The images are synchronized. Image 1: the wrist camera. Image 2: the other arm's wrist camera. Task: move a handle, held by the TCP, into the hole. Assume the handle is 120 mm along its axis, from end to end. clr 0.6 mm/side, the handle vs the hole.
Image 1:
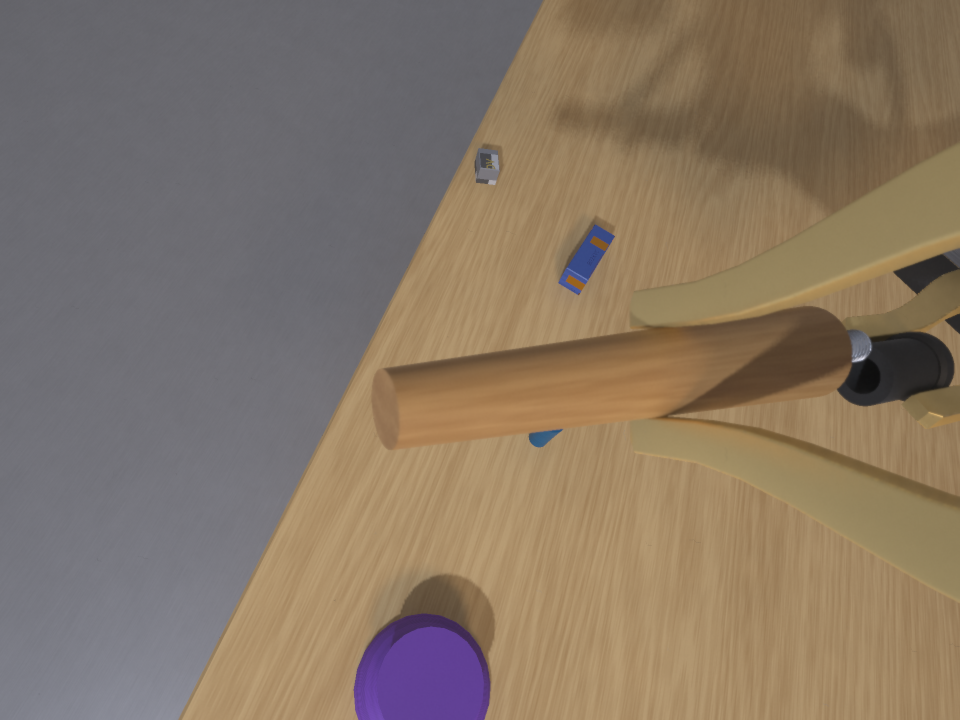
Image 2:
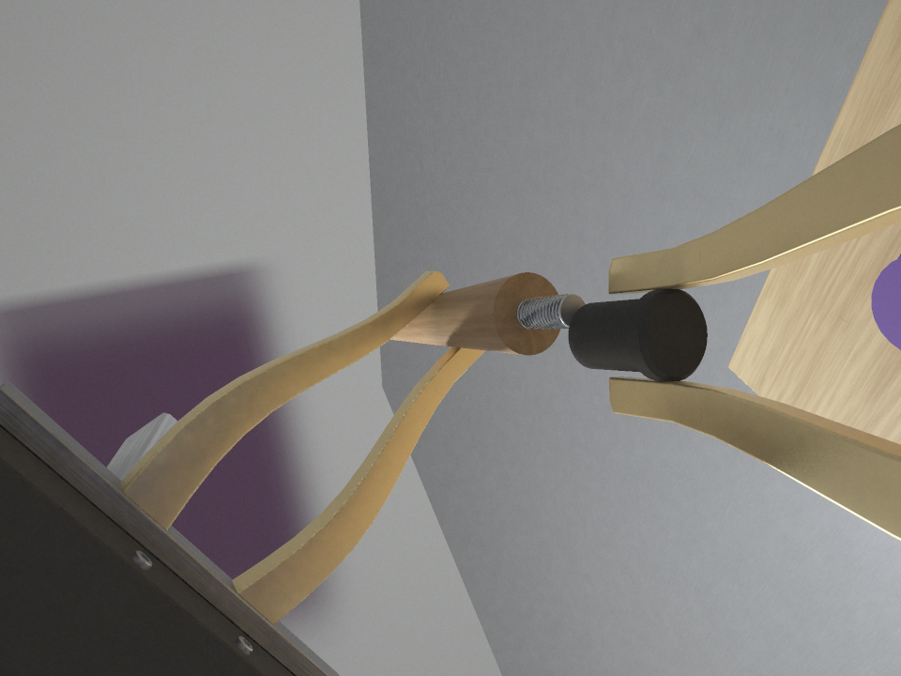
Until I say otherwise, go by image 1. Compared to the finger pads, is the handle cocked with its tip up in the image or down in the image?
Up
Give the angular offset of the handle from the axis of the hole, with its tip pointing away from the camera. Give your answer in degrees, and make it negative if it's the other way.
0
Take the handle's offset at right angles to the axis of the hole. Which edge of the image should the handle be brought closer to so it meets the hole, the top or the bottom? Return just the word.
bottom
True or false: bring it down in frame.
True
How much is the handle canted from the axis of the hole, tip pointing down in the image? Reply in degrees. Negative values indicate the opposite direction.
0
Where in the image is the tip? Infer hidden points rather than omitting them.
(855,345)
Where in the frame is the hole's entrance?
(861,375)
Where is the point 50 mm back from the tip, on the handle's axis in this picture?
(706,365)
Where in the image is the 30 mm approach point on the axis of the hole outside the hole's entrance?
(778,389)
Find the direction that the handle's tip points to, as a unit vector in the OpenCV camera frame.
[0.88, -0.09, 0.46]
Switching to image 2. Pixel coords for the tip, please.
(573,310)
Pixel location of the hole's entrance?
(595,335)
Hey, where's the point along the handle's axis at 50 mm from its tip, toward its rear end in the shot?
(468,317)
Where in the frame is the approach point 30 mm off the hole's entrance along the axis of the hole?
(522,336)
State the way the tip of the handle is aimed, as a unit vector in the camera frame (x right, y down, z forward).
[0.45, 0.00, -0.90]
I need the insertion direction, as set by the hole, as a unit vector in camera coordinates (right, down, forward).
[0.45, 0.00, -0.90]
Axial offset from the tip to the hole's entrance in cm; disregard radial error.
0.14 cm
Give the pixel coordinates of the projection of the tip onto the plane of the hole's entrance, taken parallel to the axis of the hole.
(577,310)
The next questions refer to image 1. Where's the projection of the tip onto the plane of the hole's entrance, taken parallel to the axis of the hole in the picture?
(859,344)
